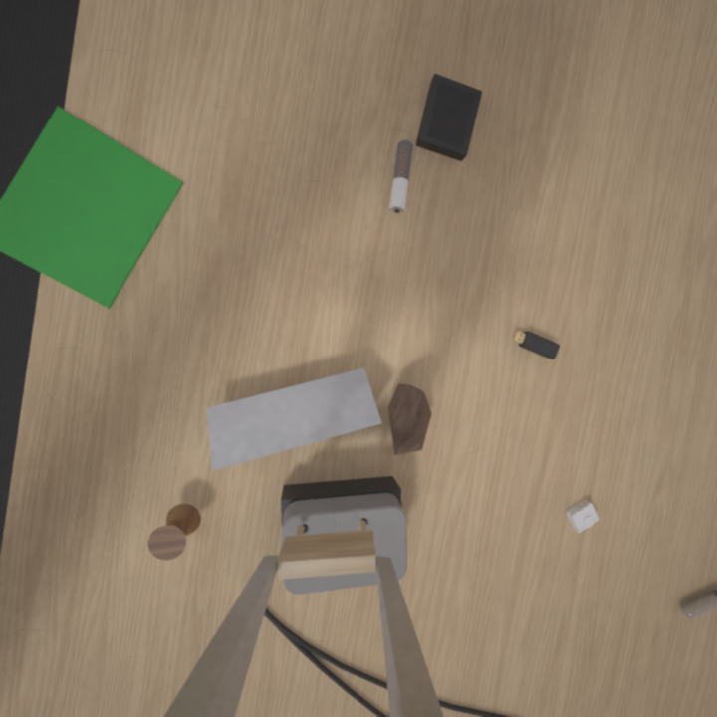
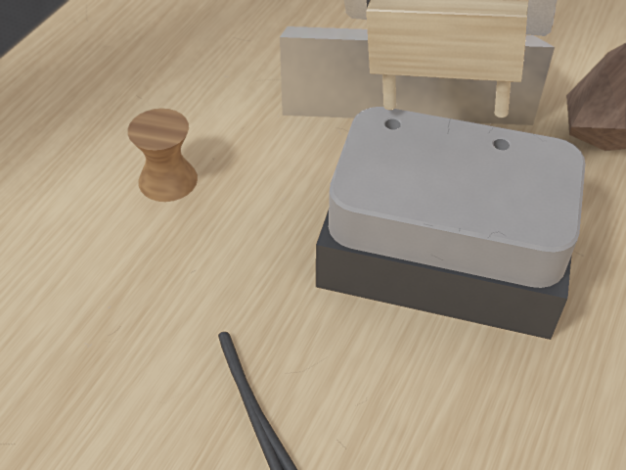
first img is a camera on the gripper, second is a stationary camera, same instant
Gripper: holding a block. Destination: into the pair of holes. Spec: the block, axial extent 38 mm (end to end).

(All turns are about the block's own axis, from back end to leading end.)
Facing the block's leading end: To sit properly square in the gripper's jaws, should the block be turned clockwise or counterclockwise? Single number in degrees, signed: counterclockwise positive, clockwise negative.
5

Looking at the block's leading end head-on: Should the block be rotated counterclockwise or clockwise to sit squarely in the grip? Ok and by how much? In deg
counterclockwise, 5 degrees

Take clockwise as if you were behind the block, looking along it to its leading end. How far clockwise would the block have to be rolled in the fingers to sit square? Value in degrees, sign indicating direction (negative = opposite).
5

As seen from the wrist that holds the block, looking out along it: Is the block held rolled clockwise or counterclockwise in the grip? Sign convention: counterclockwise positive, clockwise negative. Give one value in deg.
5
